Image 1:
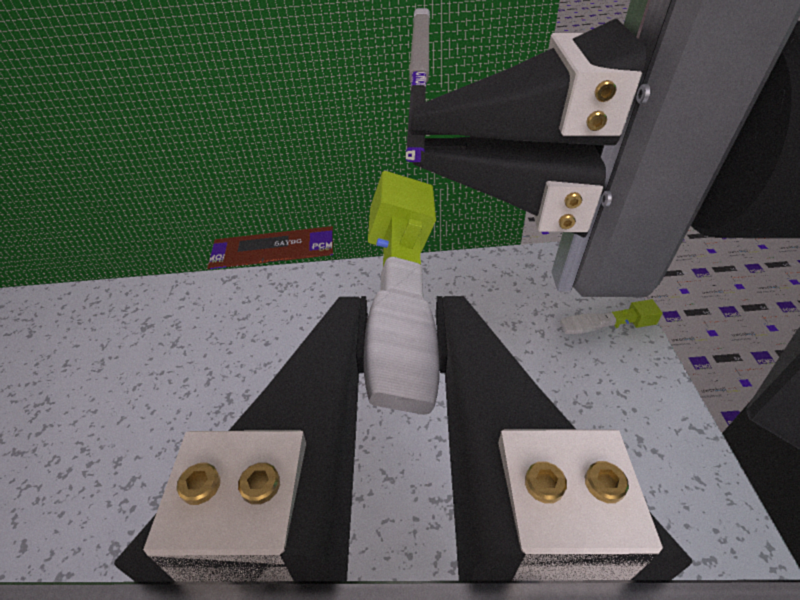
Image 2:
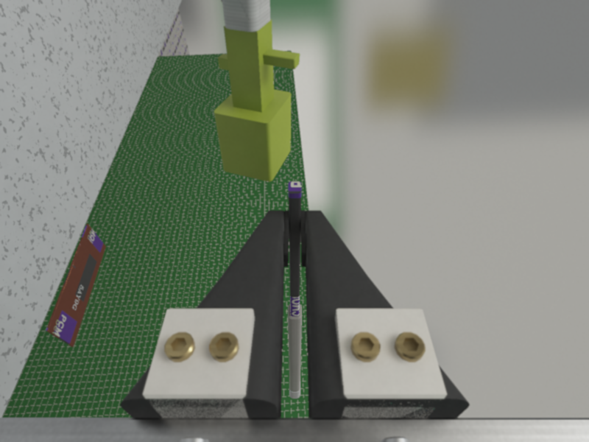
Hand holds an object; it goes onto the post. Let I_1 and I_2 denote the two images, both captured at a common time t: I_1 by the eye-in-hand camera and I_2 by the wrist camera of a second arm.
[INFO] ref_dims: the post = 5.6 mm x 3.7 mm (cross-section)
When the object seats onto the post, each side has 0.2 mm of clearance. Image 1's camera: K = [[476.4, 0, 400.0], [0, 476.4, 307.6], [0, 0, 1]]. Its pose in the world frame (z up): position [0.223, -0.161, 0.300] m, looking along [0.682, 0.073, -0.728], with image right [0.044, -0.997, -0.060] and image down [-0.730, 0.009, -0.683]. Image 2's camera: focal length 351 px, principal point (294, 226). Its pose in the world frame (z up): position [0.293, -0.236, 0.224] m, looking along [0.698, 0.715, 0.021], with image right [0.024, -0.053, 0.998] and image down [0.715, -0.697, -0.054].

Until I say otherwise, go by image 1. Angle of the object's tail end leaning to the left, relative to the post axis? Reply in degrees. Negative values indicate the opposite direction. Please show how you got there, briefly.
Leading end at (401, 197)
50 mm back along its center line: (401, 312)
If it were straight, that would be at (391, 314)
The difference has a component of 9.7 px to the right
At about 4.26 px/mm, that's 9.7 / 4.26 = 2.3 mm
Its tail end leans asin(2.3 / 50) = 3° that way, so its leading end points to the left
Answer: -3
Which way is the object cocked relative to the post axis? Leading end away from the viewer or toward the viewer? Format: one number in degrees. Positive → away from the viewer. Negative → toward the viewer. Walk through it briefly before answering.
If it were straight, the object would be seen about 33° from end-on
It's seen about 32° from end-on
Its tail end leans 33 - 32 = 1° toward the viewer, so its leading end points away from the viewer
Answer: 1
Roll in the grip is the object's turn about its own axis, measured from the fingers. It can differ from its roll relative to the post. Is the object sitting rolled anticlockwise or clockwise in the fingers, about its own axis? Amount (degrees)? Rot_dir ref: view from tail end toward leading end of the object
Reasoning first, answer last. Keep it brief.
Across its leading end, its midline runs from (376, 189) to (425, 204)
Square in the fingers, that would run from (374, 197) to (427, 197)
So it's rolled about 19° clockwise
Answer: clockwise, 19 deg
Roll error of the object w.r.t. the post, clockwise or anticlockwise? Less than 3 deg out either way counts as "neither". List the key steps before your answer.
Across its leading end, its midline runs from (376, 189) to (425, 204)
Matched to the post, that would run from (374, 197) to (427, 197)
So it's rolled about 19° clockwise
Answer: clockwise
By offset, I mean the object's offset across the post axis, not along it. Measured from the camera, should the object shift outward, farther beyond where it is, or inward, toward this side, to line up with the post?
Inward
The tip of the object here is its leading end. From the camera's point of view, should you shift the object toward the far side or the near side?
The near side
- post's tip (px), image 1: (415, 156)
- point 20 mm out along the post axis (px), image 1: (413, 192)
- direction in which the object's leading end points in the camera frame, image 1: [0.00, -0.70, 0.71]
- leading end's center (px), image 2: (258, 160)
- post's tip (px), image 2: (294, 187)
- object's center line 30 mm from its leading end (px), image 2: (250, 48)
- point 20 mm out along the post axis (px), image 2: (294, 123)
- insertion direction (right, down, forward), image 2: [0.00, 0.72, 0.70]
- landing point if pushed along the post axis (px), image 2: (259, 178)
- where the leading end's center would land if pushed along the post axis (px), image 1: (401, 186)
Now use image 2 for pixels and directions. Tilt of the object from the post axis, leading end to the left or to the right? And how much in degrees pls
left, 1 deg
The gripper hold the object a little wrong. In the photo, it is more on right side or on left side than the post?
Left side
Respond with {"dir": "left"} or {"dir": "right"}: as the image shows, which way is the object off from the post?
{"dir": "left"}
